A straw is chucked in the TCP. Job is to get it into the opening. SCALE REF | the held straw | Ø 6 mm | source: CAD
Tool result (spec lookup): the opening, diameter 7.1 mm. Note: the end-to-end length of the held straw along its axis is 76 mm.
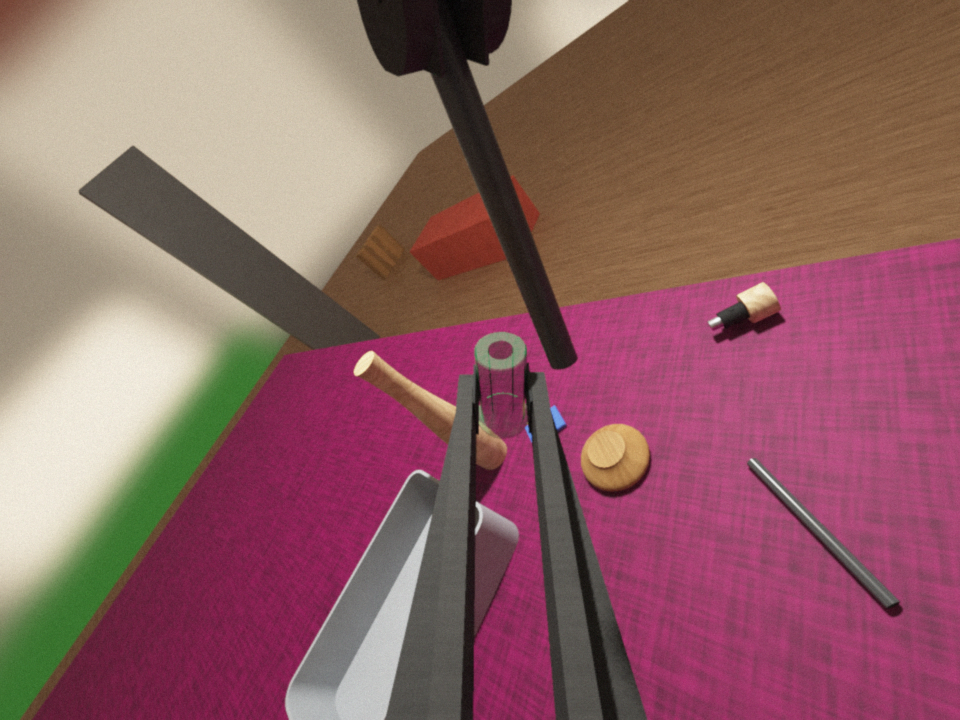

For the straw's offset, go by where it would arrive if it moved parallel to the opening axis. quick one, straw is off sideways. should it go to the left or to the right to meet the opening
to the left
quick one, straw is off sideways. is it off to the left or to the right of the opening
to the right
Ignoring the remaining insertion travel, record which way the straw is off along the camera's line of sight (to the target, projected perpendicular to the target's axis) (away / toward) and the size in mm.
Toward, 17.8 mm
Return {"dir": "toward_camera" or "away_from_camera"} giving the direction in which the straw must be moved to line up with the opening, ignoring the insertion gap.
{"dir": "away_from_camera"}
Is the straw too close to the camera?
Yes.
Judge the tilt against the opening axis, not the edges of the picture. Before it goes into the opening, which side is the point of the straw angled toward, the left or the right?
It's angled toward the right.
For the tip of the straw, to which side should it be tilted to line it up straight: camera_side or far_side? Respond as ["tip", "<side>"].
["tip", "far_side"]
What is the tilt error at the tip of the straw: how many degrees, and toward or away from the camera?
20° toward the camera
